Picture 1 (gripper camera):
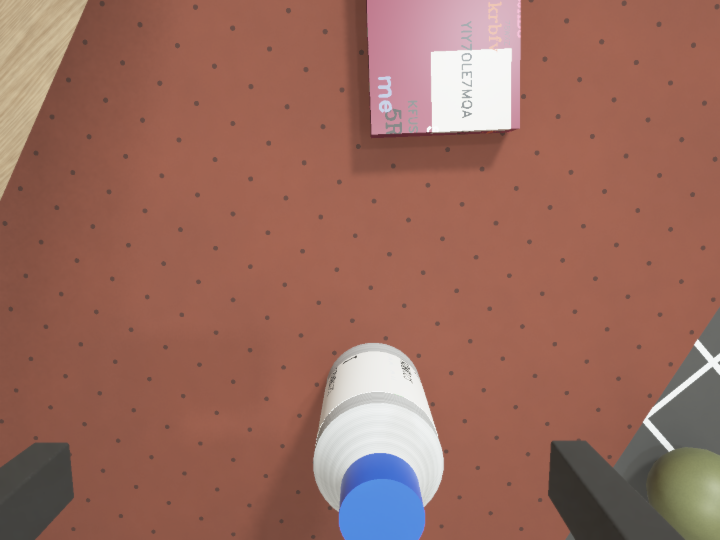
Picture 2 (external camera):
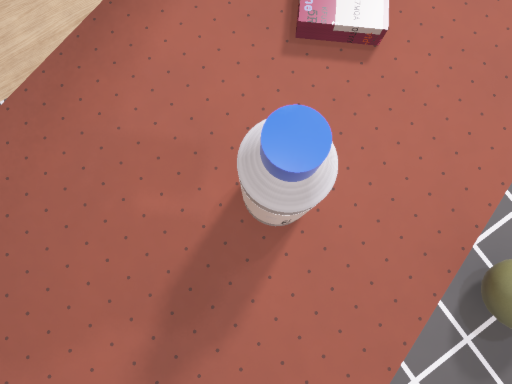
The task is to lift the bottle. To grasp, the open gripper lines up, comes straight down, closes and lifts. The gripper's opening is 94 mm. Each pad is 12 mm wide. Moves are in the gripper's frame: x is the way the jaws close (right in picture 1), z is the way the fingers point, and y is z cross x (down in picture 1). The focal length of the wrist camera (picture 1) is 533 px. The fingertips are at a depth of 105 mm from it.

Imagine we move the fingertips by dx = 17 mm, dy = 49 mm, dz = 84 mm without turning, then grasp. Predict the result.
It's held firmly, and lifts cleanly.

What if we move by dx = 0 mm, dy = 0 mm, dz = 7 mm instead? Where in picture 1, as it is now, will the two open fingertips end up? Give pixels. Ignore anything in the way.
[88, 454] and [538, 452]

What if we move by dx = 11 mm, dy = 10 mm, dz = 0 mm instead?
[131, 518] and [601, 516]

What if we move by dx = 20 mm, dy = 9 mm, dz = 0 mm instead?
[178, 510] and [650, 508]

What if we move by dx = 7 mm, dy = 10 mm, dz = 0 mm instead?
[113, 516] and [584, 514]

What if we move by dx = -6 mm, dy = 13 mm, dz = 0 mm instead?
[48, 532] and [516, 530]
